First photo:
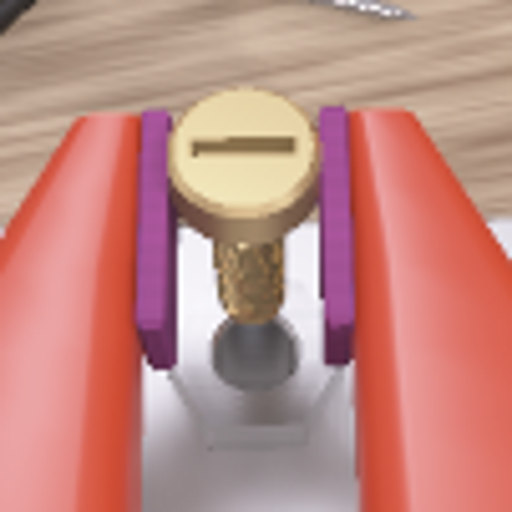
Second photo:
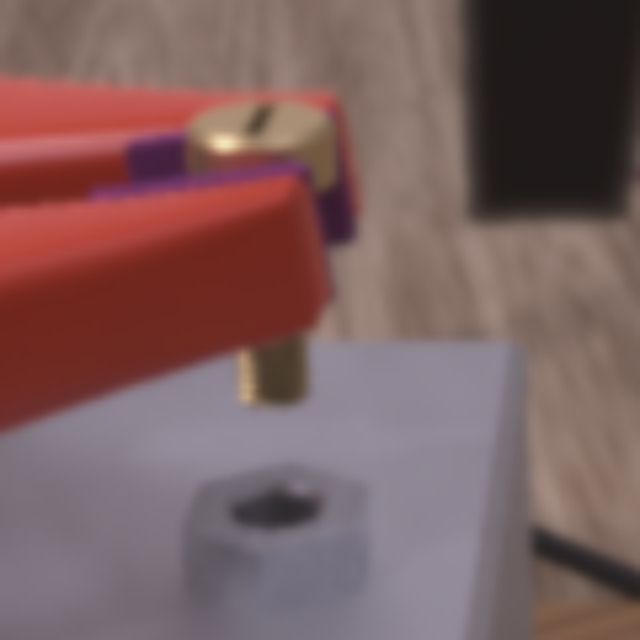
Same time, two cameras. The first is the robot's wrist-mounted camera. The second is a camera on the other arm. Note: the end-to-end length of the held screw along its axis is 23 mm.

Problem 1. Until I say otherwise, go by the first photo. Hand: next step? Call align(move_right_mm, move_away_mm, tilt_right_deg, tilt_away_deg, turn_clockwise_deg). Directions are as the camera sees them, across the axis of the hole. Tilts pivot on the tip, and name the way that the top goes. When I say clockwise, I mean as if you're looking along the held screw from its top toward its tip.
align(0.0, -0.4, 0, 0, 0)
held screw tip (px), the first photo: [252, 295]
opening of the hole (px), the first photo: [255, 350]
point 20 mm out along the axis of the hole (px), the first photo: [248, 239]
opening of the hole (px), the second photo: [276, 505]
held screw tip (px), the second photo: [274, 395]
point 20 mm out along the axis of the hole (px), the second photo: [262, 274]
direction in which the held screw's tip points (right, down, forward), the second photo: [0.03, 0.95, 0.31]
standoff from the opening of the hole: 9.8 mm
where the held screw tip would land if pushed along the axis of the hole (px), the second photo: [281, 505]
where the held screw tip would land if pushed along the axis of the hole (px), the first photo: [255, 346]
